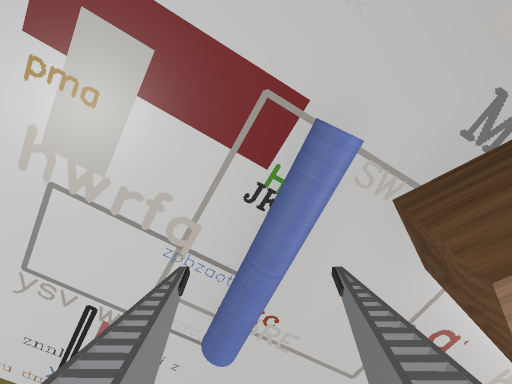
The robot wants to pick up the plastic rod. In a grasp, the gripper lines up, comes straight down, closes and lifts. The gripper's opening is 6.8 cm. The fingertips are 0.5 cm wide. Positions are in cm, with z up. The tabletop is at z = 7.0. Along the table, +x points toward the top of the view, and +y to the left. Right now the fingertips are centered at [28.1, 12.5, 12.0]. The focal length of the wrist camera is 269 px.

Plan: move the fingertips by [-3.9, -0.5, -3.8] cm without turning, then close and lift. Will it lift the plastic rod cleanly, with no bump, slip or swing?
Yes

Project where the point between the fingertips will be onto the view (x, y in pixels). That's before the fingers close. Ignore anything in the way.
[268, 283]

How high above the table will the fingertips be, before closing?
1.2 cm
